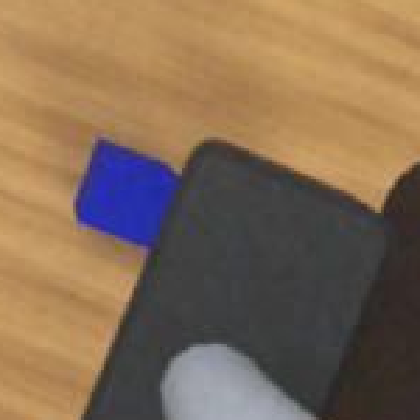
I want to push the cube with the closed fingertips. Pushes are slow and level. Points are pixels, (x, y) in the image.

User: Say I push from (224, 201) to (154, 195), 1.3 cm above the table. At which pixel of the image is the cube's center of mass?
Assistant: (123, 190)

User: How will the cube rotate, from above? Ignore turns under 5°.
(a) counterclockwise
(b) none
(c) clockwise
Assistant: b
